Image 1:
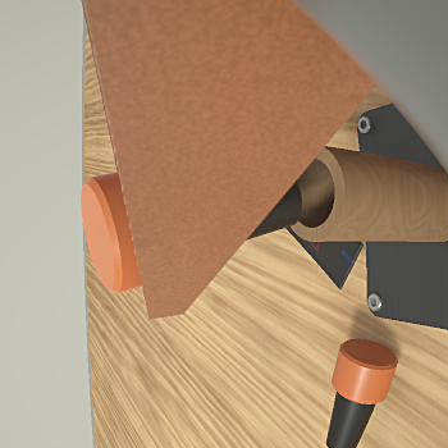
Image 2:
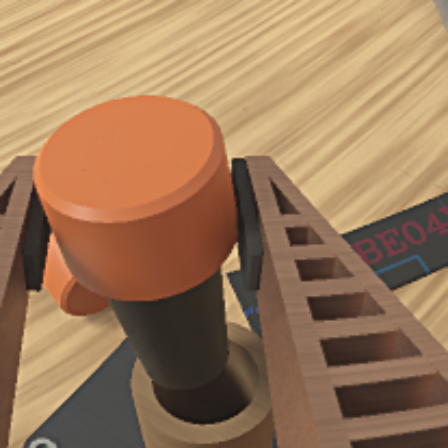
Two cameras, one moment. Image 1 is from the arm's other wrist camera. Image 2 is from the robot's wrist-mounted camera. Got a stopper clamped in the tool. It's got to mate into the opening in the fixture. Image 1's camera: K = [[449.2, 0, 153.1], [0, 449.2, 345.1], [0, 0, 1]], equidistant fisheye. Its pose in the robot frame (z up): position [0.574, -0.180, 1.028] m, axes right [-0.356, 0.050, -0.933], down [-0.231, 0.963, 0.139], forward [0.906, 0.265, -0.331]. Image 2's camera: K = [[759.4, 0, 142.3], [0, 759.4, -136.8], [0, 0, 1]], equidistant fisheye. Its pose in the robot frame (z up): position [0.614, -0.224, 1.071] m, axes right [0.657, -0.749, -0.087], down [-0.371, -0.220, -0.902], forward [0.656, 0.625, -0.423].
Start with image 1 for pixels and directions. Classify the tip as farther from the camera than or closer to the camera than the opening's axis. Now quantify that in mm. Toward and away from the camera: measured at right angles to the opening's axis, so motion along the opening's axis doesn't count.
closer, 2.1 mm
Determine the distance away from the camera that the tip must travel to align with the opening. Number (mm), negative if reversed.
+2.1
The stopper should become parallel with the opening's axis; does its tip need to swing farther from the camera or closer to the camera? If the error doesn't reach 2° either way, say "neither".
neither
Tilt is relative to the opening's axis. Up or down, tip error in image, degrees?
Up 9.4°
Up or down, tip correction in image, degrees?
Down 9.4°
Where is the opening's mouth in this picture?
(310, 192)
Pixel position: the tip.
(283, 198)
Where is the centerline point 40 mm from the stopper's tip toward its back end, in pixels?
(106, 234)
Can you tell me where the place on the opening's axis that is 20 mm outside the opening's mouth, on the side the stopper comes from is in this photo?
(237, 189)
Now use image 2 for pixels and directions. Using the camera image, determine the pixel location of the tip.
(185, 355)
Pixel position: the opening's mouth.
(205, 378)
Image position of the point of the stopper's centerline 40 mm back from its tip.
(129, 160)
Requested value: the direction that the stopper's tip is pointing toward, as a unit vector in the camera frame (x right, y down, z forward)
[0.19, 0.93, 0.30]
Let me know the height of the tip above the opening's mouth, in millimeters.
9.5 mm
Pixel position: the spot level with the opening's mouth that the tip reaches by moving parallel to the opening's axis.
(188, 381)
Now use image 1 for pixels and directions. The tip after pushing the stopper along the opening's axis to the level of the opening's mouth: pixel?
(316, 199)
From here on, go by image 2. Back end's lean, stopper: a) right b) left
b
